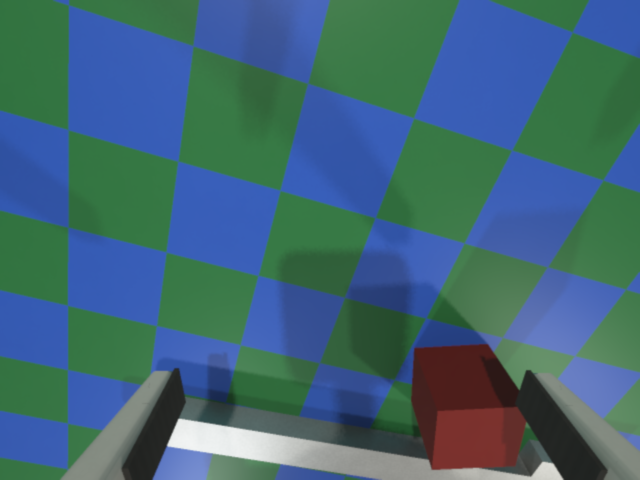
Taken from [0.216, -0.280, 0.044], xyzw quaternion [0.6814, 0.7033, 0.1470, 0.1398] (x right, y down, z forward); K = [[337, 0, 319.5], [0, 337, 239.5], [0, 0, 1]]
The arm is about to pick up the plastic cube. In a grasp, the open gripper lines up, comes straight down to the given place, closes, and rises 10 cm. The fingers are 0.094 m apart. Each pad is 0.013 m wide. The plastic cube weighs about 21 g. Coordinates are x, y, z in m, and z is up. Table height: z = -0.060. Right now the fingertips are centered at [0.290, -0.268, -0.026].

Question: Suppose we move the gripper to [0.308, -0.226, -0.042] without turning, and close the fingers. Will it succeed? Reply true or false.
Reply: true
